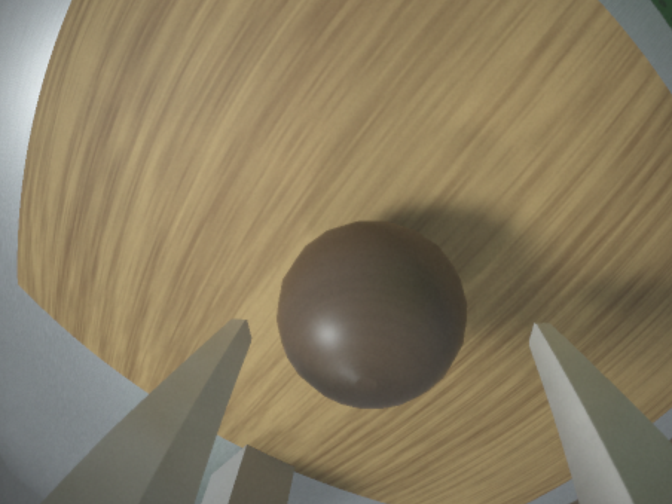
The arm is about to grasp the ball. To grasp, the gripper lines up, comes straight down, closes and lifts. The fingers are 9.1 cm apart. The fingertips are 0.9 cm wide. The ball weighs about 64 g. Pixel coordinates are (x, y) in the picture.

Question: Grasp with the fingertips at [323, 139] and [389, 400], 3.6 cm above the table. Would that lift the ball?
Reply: Yes.
